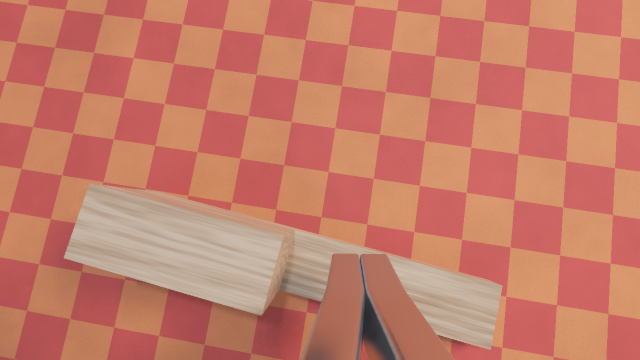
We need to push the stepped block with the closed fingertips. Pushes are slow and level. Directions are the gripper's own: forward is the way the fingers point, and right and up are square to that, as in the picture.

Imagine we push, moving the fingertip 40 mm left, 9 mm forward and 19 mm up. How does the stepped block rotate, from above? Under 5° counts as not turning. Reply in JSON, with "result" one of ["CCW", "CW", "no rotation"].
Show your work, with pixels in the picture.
The push goes from [358, 280] to [250, 220].
In the picture, it goes mostly left.
The center of mass is at [248, 252]. Projected to the push's height, it's at [235, 258].
The push's line passes above the center of mass.
Pushing left, above the center of mass, turns it counterclockwise.
Answer: {"result": "CCW"}

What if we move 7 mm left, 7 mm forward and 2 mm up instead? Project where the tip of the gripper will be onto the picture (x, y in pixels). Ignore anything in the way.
[338, 264]

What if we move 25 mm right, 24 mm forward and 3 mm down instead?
[410, 251]
